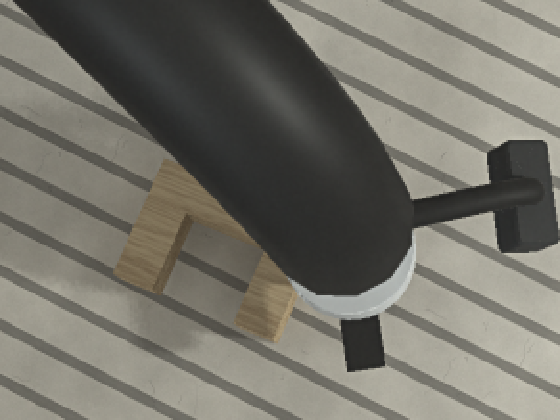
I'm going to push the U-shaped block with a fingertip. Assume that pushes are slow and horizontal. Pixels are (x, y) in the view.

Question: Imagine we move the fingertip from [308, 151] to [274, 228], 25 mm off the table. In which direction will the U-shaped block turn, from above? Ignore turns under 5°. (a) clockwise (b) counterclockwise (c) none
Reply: a
